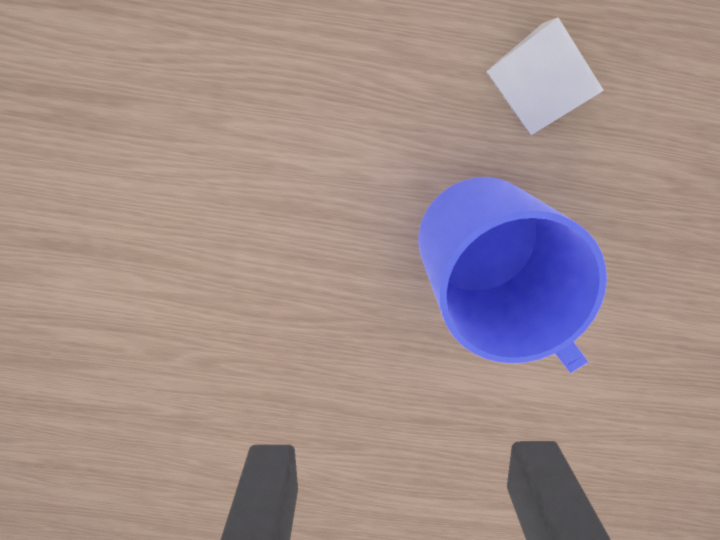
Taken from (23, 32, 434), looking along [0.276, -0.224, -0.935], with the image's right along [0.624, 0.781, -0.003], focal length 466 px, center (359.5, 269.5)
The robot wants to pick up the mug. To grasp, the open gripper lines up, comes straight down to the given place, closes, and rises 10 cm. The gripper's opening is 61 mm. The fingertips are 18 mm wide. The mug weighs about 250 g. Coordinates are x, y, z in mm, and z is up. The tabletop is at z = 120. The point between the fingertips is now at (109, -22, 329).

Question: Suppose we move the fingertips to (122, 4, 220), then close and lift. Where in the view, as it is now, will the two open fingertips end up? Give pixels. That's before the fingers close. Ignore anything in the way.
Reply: (380, 295) and (502, 293)

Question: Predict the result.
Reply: The fingers miss it, and close on air.

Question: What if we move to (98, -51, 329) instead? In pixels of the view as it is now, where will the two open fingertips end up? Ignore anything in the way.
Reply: (199, 494) and (405, 492)

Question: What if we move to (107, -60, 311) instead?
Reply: (217, 479) and (395, 477)

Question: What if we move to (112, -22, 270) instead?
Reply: (321, 364) and (470, 362)

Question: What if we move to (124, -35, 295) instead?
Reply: (309, 440) and (473, 438)

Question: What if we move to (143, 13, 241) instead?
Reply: (425, 336) and (556, 334)

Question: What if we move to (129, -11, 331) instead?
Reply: (370, 499) and (581, 497)
